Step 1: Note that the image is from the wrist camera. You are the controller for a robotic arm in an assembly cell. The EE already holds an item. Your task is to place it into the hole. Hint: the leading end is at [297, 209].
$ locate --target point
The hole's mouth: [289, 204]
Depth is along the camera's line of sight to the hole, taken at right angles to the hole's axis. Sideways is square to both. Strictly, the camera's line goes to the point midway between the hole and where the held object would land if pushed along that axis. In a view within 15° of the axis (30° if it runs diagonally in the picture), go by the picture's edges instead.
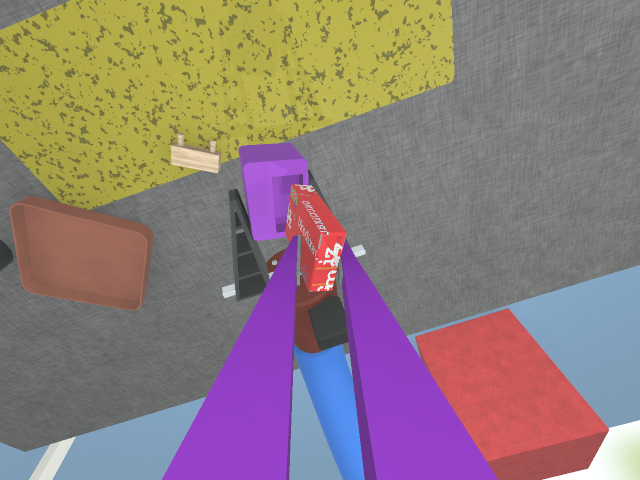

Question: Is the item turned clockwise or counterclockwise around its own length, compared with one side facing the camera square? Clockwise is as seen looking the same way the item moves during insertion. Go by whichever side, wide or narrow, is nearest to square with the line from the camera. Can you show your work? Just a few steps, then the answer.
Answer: Across its leading end, its midline runs from [289, 209] to [305, 209]
Square to the camera, that would run from [289, 213] to [305, 205]
So it's rolled about 34° clockwise
So: Clockwise

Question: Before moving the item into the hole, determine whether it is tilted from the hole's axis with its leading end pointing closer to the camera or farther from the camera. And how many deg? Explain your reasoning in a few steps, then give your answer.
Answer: If it were straight, the item would be seen about 29° from end-on
It's seen about 29° from end-on
Its back end leans 29 - 29 = 0°
So: 0 degrees

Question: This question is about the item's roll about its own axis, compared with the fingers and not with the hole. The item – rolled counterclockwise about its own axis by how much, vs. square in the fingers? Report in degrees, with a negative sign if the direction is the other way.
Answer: -9

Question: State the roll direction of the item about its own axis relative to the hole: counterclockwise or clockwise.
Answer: Clockwise

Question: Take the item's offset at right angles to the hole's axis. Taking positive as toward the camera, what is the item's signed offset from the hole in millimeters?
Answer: +2.8 mm

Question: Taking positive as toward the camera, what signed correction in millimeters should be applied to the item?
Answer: -2.8 mm
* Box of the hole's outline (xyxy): [271, 174, 304, 232]
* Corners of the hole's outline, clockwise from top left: [271, 176], [302, 174], [304, 228], [276, 232]
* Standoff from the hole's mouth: 16.2 mm
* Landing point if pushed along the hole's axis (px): [291, 198]
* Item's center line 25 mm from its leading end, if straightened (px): [308, 229]
